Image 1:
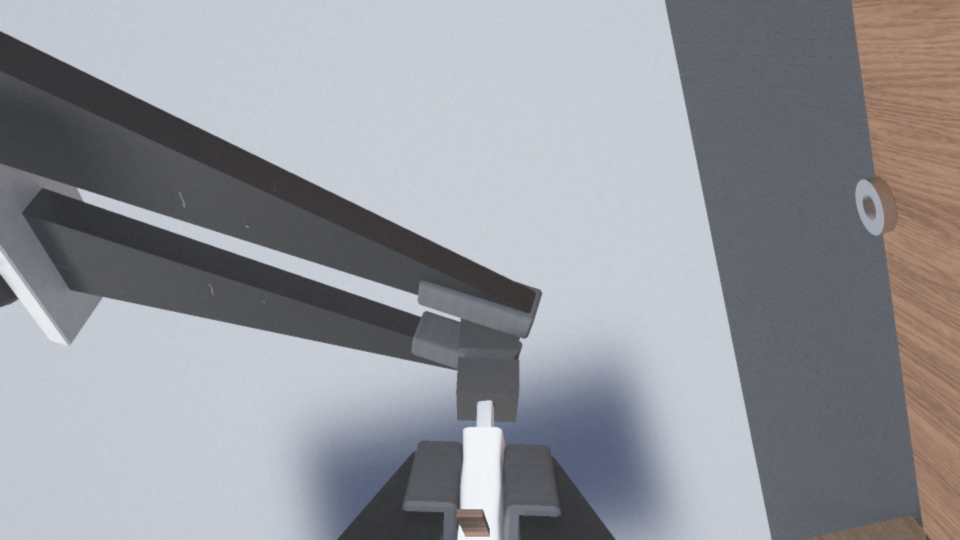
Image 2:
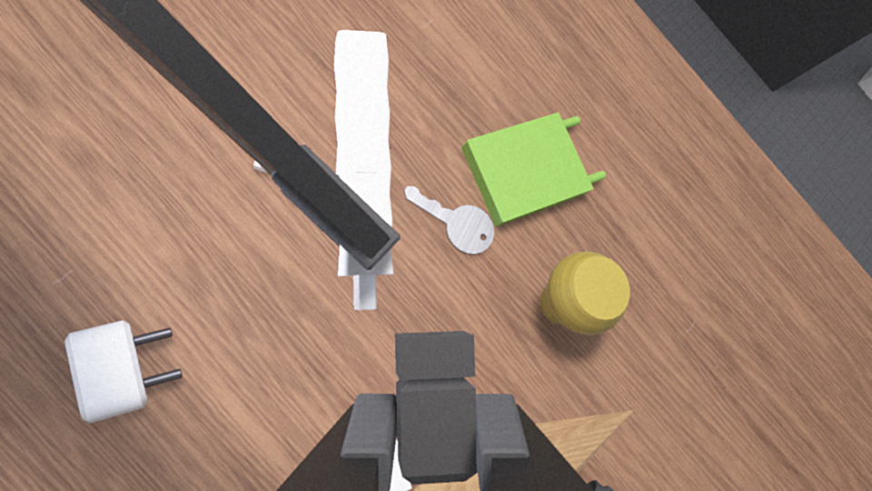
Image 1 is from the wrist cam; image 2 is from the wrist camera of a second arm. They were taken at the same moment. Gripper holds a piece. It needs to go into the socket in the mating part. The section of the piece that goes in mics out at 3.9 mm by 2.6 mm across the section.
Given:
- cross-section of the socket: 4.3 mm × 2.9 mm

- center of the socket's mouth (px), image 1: [487, 407]
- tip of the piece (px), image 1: [485, 405]
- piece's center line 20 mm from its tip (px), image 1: [481, 527]
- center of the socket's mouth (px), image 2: [432, 334]
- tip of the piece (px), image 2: [366, 309]
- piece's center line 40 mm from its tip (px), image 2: [361, 75]
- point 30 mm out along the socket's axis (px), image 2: [428, 159]
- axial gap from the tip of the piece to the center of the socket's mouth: 5 mm
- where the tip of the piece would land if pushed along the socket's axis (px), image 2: [367, 336]
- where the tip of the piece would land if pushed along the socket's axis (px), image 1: [486, 380]

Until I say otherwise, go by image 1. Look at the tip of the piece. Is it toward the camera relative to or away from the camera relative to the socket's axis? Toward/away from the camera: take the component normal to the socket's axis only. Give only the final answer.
toward

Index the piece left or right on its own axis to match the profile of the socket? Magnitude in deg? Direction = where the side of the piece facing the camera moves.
right, 7°
